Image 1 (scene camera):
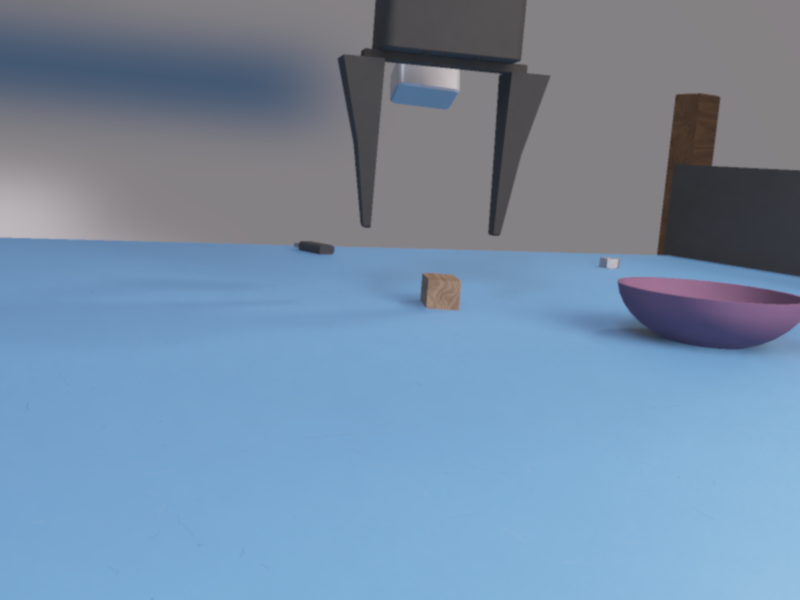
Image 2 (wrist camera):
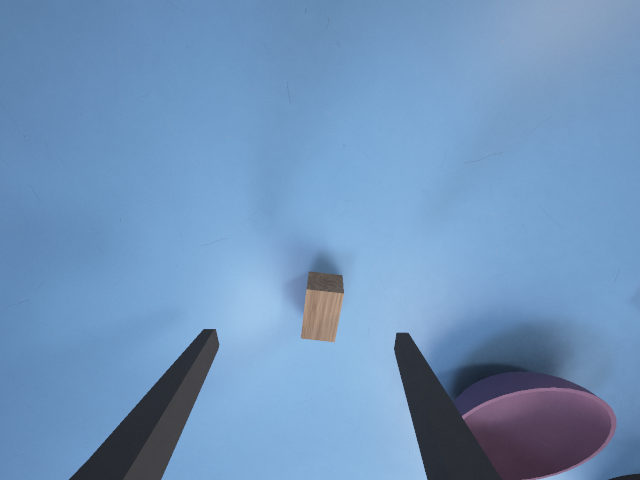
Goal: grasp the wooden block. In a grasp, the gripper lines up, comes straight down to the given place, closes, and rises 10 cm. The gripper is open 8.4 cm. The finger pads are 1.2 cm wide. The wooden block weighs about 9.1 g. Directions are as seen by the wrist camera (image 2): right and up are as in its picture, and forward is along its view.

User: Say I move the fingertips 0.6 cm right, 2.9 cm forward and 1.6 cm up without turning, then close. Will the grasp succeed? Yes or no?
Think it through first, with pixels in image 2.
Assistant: Open fingertips: (248, 291) and (391, 293)
Their height above the table: 1.5 cm
Way in: clear.
The fingers overlap it by 0.5 cm from their tips.
Width at the pads: 2.1 cm
Once gripped, the pads press on it head-on.
Weight: about 9.1 g
Center of mass: (321, 306), 1.5 cm horizontally from the middle of where it's gripped
The pads can hold that.
Answer: Yes
